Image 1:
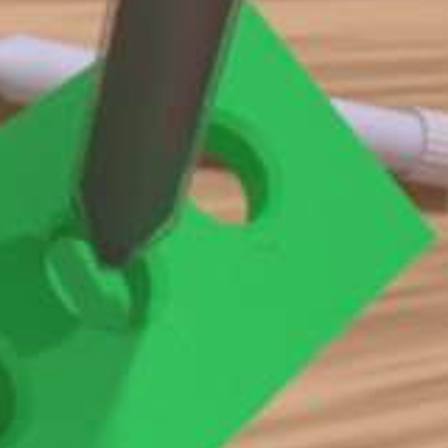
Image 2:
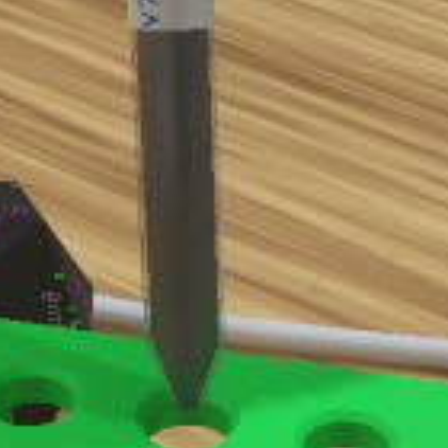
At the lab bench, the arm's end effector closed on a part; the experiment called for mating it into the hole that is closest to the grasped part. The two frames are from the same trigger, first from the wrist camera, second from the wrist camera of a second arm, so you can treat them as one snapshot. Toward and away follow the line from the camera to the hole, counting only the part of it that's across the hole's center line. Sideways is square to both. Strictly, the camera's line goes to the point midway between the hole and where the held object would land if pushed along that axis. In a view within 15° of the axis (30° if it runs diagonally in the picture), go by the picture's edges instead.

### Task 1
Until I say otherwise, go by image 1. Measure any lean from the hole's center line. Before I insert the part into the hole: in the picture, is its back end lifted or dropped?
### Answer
Lifted
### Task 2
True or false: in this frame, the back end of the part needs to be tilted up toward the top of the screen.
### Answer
False
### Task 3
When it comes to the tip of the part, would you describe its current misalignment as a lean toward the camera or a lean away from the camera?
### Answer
Away
